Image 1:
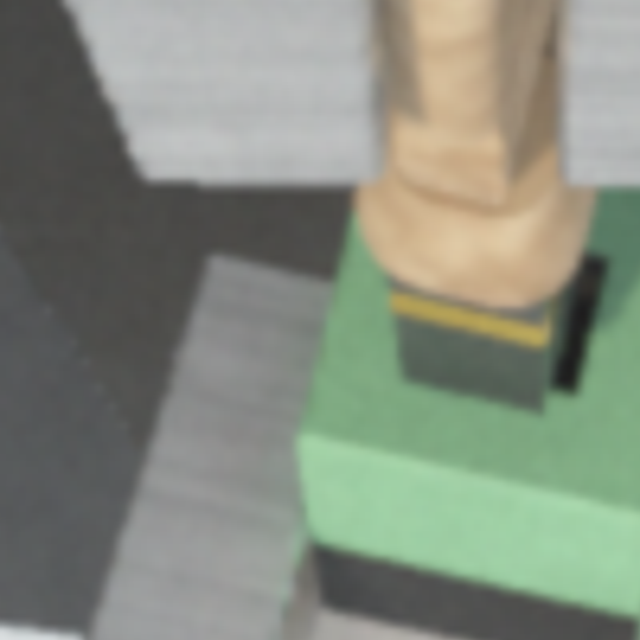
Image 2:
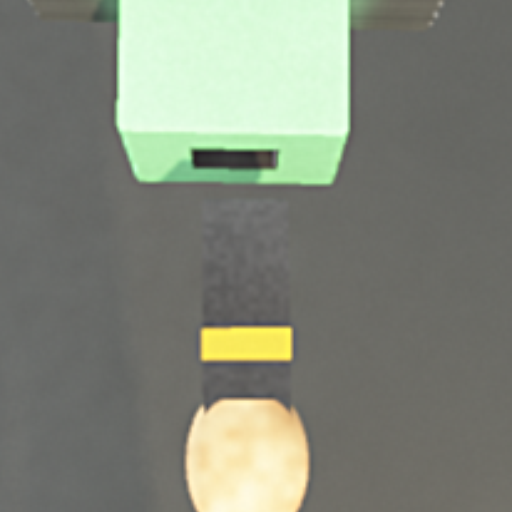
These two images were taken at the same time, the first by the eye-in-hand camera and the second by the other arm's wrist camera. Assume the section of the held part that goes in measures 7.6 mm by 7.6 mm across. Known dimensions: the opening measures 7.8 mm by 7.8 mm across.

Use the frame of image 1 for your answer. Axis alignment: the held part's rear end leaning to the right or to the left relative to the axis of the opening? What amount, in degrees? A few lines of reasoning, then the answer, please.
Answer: Leading end at (489, 332)
30 mm back along its center line: (480, 109)
If it were straight, that would be at (496, 94)
The difference has a component of 15.7 px to the left
At about 23.19 px/mm, that's 15.7 / 23.19 = 0.7 mm
Its rear end leans asin(0.7 / 30) = 1° that way, so its leading end points to the right
Answer: 1° left
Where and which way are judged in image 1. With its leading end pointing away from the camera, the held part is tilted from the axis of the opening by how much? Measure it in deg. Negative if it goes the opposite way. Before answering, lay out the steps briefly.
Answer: If it were straight, the held part would be seen about 20° from end-on
It's seen about 18° from end-on
Its rear end leans 20 - 18 = 2° nearer to the camera, so its leading end points further from the camera
Answer: 2
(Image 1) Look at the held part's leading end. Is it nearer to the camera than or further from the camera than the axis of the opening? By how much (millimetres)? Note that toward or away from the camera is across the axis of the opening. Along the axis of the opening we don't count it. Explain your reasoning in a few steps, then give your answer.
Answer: Image 1: leading end at (489, 332), opening at (520, 309)
Image 2: leading end at (244, 208), opening at (234, 159)
Let g be the gap along the axis, d the offset away from image 1's camera, and s the offset to the right in image 1
s ≈ -1.6 mm
In image 1 it looks -1.3 mm out along the axis: 0.34 g + 0.94 d + 0.01 s = -1.3
In image 2 it looks 4.4 mm out along the axis: 0.97 g + 0.24 d + 0.05 s = 4.4
Solving: g = 5.4 mm, d = -3.3 mm
Answer: 3.3 mm nearer
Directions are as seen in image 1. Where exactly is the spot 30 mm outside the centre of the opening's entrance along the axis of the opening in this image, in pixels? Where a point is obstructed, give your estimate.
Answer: (533, 76)
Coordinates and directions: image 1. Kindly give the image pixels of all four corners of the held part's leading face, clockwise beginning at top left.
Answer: (436, 247), (577, 282), (543, 417), (401, 383)
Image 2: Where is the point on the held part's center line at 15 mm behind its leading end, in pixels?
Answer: (246, 371)
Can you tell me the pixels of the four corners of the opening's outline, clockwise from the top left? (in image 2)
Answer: (191, 148), (277, 150), (275, 169), (194, 168)
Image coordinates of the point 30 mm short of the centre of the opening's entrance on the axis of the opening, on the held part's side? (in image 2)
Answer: (232, 479)
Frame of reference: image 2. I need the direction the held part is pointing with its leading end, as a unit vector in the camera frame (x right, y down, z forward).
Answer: [-0.02, -0.99, 0.15]
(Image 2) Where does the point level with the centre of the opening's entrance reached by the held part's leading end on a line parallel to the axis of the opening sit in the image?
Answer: (244, 150)
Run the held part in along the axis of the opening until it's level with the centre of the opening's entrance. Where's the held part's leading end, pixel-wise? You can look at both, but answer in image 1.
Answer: (488, 367)
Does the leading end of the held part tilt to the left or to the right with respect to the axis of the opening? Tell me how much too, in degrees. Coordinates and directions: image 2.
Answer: 1° left
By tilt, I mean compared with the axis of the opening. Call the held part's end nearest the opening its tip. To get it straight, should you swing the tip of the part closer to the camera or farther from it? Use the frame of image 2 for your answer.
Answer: closer
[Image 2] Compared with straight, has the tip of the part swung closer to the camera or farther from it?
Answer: farther
